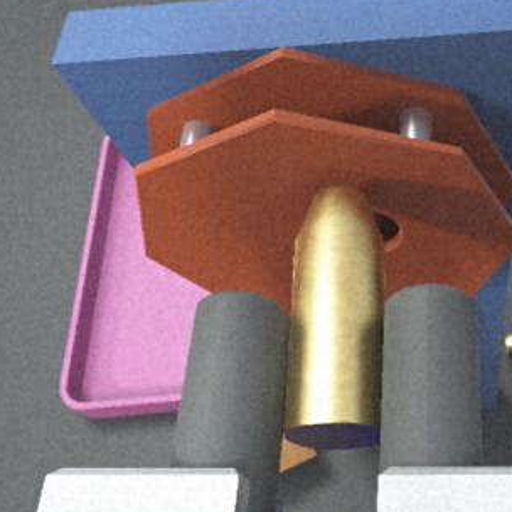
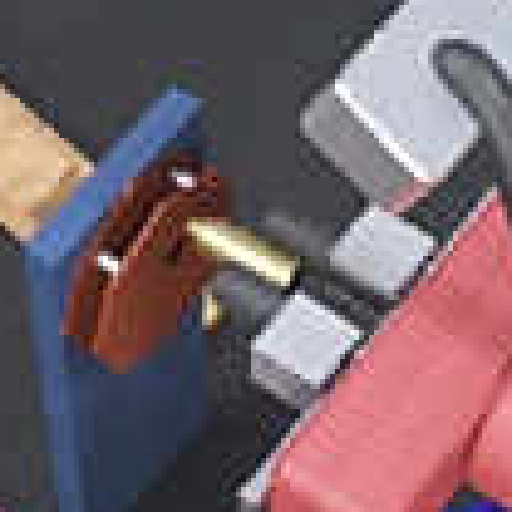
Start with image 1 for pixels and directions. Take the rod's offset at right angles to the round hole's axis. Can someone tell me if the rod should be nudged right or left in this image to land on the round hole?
It should be nudged right.
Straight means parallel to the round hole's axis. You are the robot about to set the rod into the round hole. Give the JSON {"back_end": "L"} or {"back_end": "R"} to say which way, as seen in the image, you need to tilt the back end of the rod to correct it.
{"back_end": "L"}
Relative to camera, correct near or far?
Far
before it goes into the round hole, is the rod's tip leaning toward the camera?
no
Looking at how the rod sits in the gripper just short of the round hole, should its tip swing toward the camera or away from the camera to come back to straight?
Its tip should swing 2° toward the camera.
